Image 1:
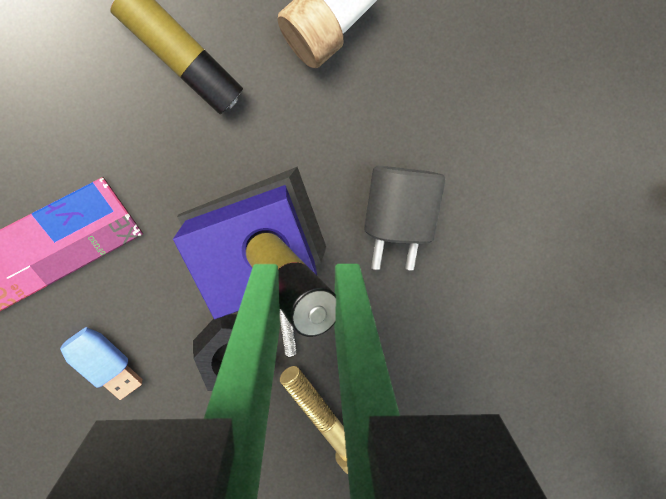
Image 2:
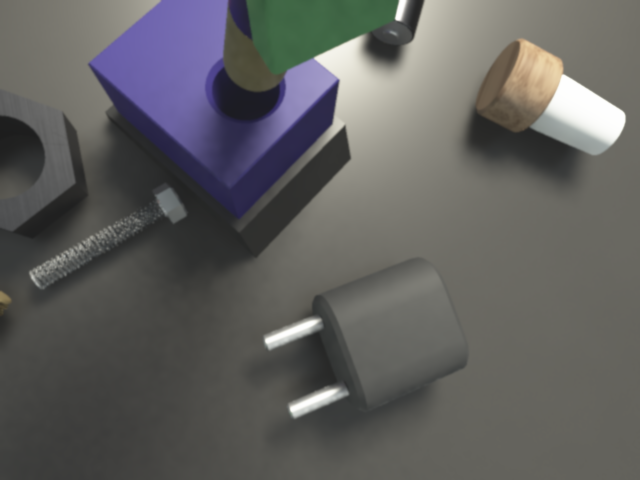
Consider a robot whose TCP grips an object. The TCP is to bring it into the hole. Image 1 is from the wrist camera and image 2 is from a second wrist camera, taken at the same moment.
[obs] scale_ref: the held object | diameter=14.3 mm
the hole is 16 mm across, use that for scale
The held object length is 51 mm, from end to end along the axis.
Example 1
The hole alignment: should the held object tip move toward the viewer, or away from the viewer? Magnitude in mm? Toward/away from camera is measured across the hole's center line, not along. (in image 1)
Away, 3.3 mm
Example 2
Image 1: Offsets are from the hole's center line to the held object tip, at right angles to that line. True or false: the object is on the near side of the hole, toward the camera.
True
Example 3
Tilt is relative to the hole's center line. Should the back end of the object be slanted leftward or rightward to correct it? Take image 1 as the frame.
It should be slanted leftward.
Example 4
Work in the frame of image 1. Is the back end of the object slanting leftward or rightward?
It slants rightward.
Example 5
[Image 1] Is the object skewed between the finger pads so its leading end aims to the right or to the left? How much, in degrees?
Left, 21.4°
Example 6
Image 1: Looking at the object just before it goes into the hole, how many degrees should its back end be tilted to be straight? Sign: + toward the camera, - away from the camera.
-2.4°
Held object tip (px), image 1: (265,251)
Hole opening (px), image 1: (266,250)
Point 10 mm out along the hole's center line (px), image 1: (265,260)
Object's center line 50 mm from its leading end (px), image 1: (316,313)
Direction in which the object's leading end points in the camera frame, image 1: [-0.40, -0.33, 0.86]
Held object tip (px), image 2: (256,59)
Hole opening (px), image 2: (245,86)
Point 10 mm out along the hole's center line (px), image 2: (242,62)
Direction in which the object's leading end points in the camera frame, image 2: [-0.20, -0.01, 0.98]
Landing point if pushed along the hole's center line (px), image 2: (258,80)
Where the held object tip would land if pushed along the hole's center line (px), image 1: (265,242)
